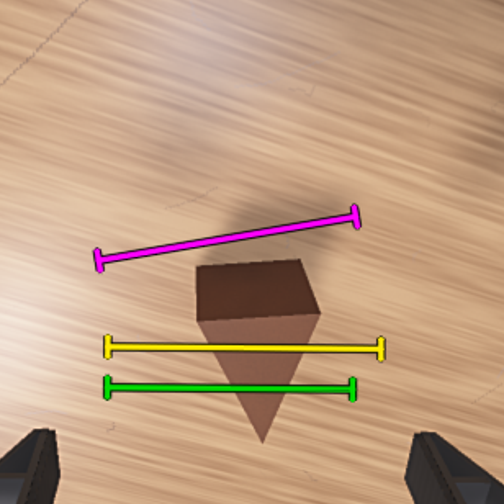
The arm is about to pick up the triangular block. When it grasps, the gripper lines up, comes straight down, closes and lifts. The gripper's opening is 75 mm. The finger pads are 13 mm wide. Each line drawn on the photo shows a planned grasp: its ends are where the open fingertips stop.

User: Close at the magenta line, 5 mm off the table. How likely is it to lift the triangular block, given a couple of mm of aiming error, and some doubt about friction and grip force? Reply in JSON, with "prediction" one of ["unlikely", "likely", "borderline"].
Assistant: {"prediction": "unlikely"}
